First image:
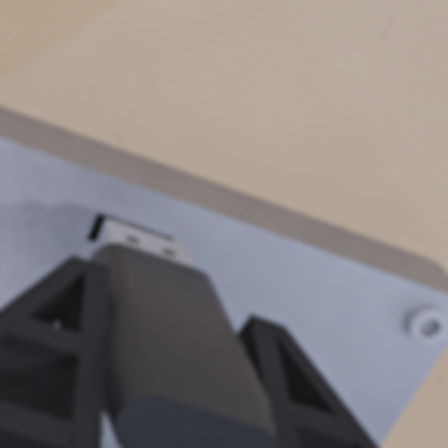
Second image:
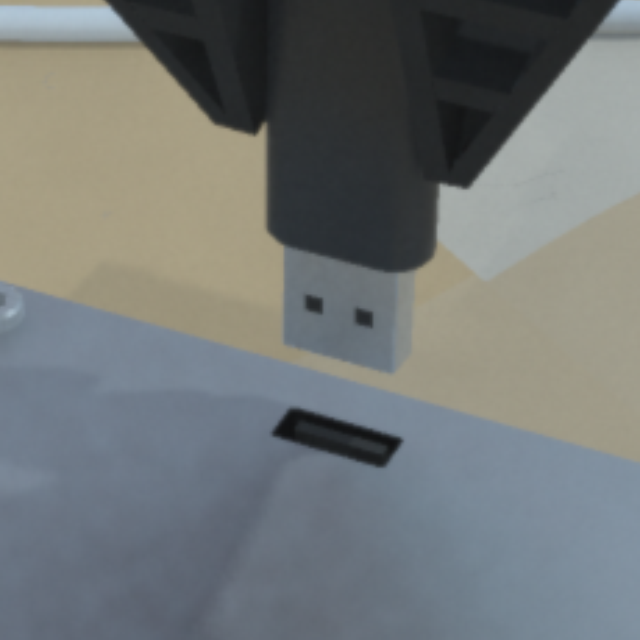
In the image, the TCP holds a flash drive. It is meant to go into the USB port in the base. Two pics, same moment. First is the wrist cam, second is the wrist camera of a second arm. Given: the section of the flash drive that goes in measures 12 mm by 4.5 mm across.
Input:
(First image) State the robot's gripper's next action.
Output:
Swing the flash drive's back end 2.8° left and 5.9° to the far side, pivoting on its tip. Move the flash drive 1.3 mm left and 3.2 mm to the far side. Then push it straight in.
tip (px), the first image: [140, 245]
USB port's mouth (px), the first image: [130, 239]
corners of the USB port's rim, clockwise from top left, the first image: [97, 212], [174, 238], [161, 265], [85, 239]
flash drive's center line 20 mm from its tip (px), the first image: [158, 307]
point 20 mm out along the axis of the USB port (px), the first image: [139, 309]
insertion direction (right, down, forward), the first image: [0.00, -0.37, 0.93]
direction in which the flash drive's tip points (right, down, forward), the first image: [-0.03, -0.27, 0.96]
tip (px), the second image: [346, 350]
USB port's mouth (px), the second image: [337, 437]
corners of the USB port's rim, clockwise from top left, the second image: [291, 405], [405, 438], [384, 469], [268, 435]
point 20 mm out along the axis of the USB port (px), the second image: [332, 274]
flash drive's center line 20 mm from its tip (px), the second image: [352, 168]
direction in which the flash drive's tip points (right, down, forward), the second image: [-0.09, 0.83, 0.55]
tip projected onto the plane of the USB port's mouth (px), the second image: [348, 415]
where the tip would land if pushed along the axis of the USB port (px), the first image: [136, 219]
